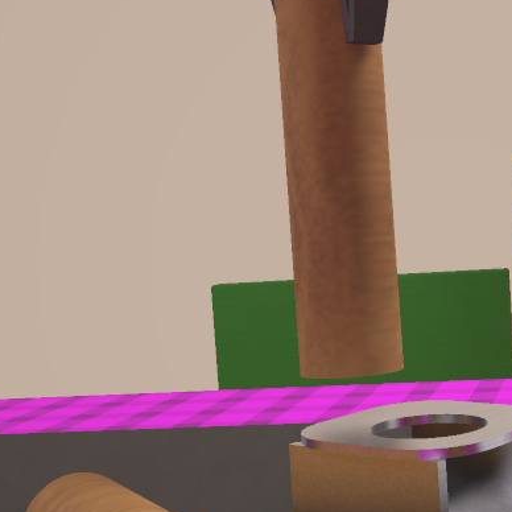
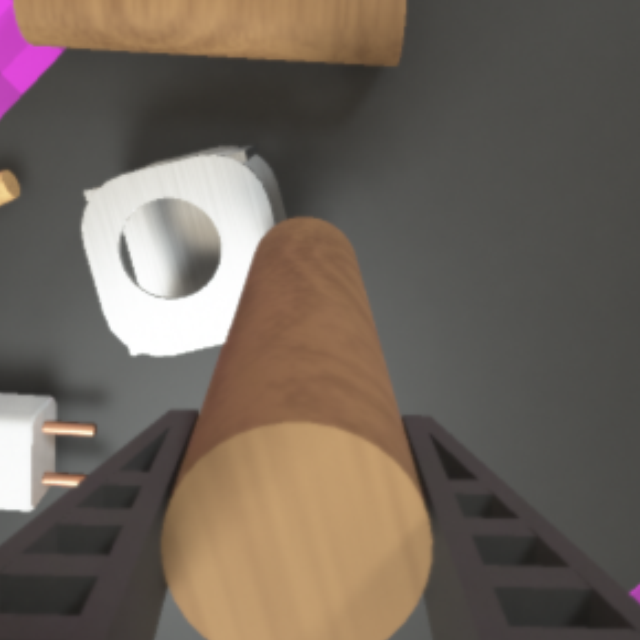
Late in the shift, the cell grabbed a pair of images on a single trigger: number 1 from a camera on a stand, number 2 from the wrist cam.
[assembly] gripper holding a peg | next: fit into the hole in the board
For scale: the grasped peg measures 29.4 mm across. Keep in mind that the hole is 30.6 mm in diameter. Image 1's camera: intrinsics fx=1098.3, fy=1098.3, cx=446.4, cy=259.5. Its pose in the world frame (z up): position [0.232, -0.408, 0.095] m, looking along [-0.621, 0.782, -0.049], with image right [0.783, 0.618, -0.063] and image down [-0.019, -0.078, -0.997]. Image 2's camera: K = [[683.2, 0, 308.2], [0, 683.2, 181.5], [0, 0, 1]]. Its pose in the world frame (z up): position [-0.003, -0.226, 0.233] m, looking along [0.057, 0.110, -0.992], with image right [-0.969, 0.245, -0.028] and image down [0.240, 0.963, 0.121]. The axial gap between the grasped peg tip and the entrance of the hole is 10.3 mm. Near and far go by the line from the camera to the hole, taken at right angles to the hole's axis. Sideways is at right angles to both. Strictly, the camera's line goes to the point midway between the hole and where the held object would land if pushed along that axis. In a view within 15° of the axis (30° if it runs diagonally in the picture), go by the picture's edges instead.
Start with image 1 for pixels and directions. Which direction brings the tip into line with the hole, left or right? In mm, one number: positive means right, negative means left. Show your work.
Tip at (352, 371), hole at (428, 425)
Gap along the axis ≈ 10.3 mm
Pushed straight in, it lands at (354, 407)
Its miss has a component of 72.1 px left
Scale that way ≈ 3.7 px/mm
Offset = 72.1 / 3.7 = 19.5 mm
Answer: 19.5
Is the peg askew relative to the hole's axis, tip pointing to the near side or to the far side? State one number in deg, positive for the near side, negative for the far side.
2
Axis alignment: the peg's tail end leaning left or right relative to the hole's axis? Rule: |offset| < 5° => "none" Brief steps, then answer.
Tip at (352, 371)
50 mm back along its center line: (340, 196)
If it were straight, that would be at (340, 196)
The difference has a component of 0.3 px left
At about 3.53 px/mm, that's 0.3 / 3.53 = 0.1 mm
Its tail end leans asin(0.1 / 50) = 0° that way
Answer: none
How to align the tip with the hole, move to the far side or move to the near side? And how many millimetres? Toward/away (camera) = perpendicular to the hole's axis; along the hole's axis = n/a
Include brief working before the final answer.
Image 1: tip at (352, 371), hole at (428, 425)
Image 2: tip at (304, 269), hole at (170, 249)
Let g be the gap along the axis, d the offset away from image 1's camera, and s the offset to the right in image 1
s ≈ -19.5 mm
In image 1 it looks 16.8 mm out along the axis: 0.98 g + 0.2 d + 0.01 s = 16.8
In image 2 it looks 29.4 mm across the axis (down is positive): 0.98 d + 0.22 s = 29.4
Solving: g = 10.3 mm, d = 34.4 mm
Answer: 34.4 mm to the near side
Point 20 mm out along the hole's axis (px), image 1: (423, 348)
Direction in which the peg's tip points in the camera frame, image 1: [0.07, 1.00, 0.02]
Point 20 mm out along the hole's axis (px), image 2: (152, 266)
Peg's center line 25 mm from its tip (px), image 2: (303, 296)
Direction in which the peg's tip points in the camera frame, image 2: [0.00, -0.14, 0.99]
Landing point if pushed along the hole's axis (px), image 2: (305, 260)
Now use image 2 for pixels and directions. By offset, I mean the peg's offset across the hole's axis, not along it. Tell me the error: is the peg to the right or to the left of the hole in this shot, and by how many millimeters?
To the right, 35.7 millimeters
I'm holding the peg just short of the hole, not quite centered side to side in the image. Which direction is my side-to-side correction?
Leftward.
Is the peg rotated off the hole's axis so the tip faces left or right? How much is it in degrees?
2° left
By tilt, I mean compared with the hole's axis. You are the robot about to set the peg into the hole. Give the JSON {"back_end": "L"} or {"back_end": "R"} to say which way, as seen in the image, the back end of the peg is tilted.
{"back_end": "R"}
